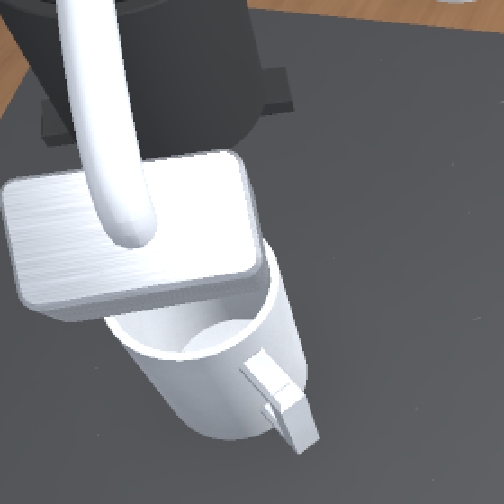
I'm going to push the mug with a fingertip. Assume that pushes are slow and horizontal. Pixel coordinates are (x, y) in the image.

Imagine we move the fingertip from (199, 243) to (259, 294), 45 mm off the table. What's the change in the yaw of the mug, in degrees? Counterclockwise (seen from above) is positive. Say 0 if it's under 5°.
-19
